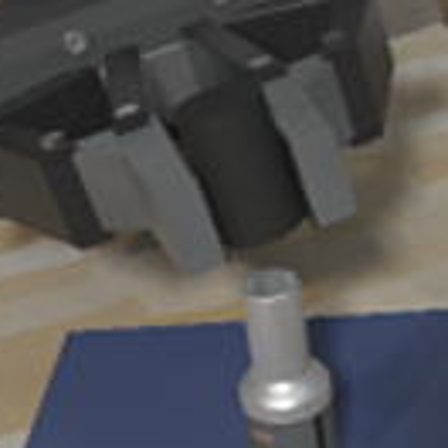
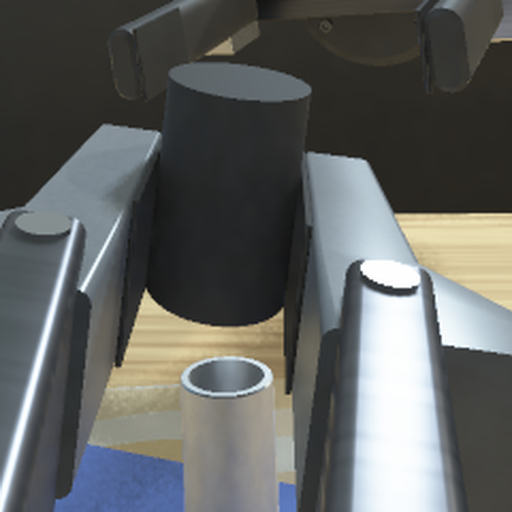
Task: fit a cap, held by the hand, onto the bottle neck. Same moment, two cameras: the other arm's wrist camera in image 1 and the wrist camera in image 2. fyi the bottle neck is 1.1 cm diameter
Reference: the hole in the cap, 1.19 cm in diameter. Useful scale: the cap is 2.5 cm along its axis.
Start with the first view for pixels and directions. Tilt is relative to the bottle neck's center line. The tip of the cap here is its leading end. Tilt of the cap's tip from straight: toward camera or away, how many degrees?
Toward, 5.2°

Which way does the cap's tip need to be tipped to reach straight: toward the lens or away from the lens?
Away from the lens, by 5.2°.

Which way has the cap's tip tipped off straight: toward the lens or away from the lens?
Toward the lens, by 5.2°.

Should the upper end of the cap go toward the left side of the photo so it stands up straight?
No

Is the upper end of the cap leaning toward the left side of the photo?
Yes

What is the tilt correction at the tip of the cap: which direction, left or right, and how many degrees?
Left, 10.5°

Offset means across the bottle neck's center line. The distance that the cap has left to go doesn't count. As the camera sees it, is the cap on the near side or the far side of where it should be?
the far side
